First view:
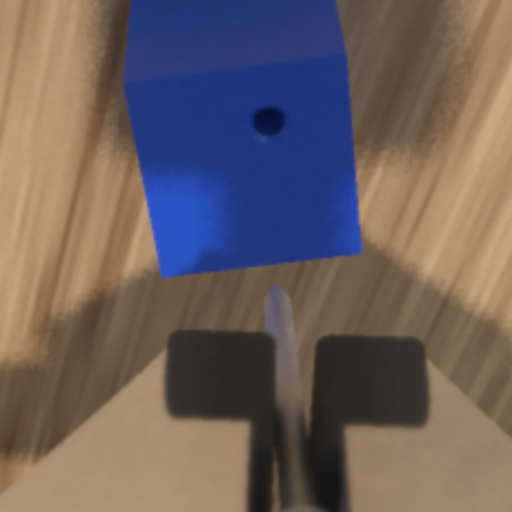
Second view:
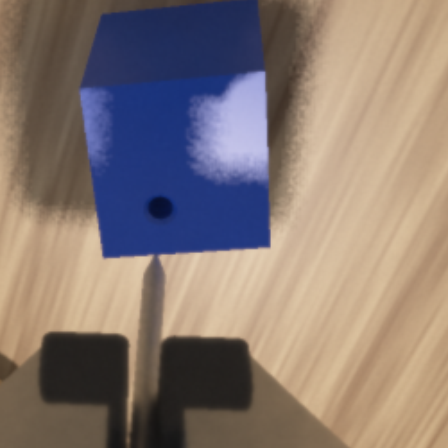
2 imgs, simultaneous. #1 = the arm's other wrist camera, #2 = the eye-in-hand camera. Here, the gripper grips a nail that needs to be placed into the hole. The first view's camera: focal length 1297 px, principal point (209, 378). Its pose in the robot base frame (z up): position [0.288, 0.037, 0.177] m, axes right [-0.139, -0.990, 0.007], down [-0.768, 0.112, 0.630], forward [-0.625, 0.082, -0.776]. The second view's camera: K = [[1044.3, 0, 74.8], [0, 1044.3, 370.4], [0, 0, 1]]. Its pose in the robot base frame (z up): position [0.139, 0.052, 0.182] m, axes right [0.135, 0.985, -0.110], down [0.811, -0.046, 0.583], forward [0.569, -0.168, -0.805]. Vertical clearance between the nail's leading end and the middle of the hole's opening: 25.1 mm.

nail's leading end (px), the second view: (156, 254)
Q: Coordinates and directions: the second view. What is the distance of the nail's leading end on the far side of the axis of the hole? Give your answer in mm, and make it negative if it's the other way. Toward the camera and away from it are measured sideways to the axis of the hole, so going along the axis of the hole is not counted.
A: -6.2
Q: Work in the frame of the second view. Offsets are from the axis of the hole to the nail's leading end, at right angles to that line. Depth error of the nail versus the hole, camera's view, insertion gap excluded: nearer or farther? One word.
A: nearer
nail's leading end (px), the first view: (275, 285)
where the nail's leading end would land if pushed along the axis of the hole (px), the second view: (164, 173)
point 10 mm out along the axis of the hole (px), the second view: (157, 241)
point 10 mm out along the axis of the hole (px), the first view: (273, 166)
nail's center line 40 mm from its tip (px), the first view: (296, 491)
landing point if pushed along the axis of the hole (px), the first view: (266, 169)
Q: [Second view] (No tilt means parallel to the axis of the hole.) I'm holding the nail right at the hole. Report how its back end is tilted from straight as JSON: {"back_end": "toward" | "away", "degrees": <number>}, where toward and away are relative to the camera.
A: {"back_end": "away", "degrees": 9.8}
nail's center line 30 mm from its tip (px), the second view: (143, 424)
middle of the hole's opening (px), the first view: (269, 124)
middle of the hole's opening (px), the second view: (160, 209)
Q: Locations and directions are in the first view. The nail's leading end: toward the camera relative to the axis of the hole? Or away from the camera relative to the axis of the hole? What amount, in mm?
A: away, 6.2 mm
